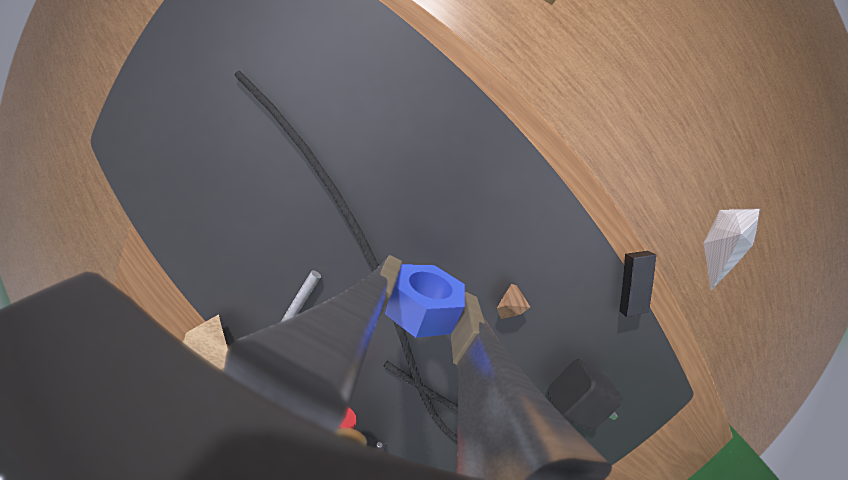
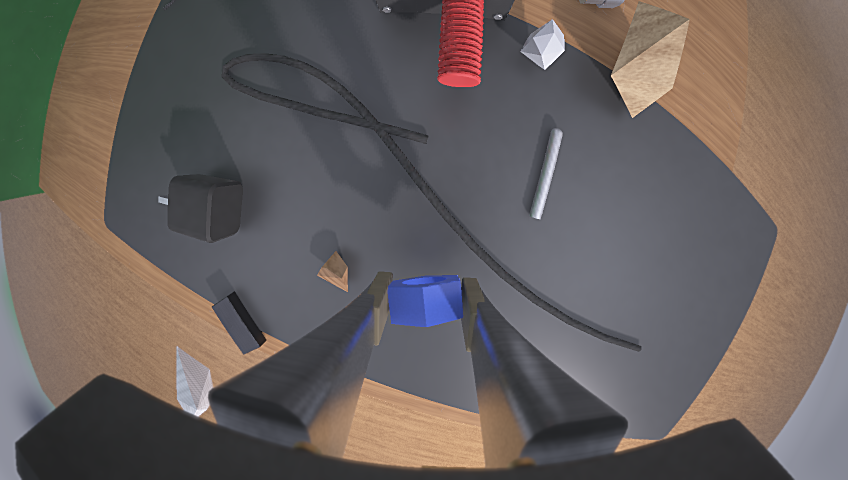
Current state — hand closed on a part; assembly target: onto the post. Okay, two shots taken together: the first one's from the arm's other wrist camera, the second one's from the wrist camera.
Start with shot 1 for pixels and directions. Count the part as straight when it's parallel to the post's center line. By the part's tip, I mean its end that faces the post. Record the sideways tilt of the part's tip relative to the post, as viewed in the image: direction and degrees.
Right, 8°
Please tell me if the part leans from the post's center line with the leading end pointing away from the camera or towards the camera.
away
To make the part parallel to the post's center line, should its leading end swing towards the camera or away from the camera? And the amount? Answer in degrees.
towards, 13°
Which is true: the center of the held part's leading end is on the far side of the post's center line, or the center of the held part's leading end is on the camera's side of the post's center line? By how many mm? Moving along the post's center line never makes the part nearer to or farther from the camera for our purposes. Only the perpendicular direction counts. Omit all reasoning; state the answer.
camera's side, 2 mm
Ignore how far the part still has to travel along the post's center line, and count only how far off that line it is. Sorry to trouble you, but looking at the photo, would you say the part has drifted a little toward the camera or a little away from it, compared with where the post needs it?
toward
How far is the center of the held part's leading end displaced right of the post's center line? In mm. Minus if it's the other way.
10
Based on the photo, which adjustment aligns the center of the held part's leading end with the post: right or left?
left
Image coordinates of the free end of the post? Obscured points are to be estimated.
(342, 415)
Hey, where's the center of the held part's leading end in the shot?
(420, 312)
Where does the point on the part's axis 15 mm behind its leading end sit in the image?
(429, 288)
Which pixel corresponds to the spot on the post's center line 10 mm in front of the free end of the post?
(347, 406)
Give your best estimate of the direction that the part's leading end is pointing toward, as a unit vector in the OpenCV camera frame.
[-0.29, 0.87, 0.41]
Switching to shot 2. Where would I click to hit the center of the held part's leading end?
(424, 280)
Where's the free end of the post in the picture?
(458, 81)
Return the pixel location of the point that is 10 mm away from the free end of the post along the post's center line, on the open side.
(457, 102)
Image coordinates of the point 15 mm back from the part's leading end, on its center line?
(427, 311)
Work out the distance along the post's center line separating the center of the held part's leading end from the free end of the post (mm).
91 mm
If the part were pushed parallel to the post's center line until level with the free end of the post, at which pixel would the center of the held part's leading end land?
(437, 78)
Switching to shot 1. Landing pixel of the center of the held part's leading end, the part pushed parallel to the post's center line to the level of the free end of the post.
(355, 424)
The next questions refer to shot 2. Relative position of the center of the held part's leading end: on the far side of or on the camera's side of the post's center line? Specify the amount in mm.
camera's side, 4 mm
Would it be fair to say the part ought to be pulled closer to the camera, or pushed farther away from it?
pushed
